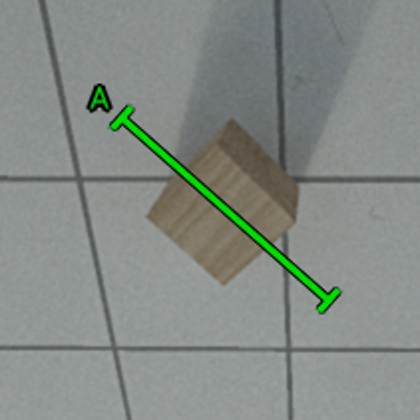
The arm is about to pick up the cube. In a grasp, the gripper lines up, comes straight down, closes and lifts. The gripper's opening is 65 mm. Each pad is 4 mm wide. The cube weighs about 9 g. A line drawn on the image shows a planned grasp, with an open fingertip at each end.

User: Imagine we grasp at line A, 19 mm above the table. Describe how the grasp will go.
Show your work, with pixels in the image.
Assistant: Open fingertips: (121, 117) and (328, 300)
Way in: clear.
The fingers overlap it by 5 mm from their tips.
Width at the pads: 23 mm
Once gripped, the pads press on it head-on.
Weight: about 9 g
Center of mass: (227, 200), 1 mm horizontally from the middle of where it's gripped
The pads can hold that.
Answer: It's held firmly, and lifts cleanly.
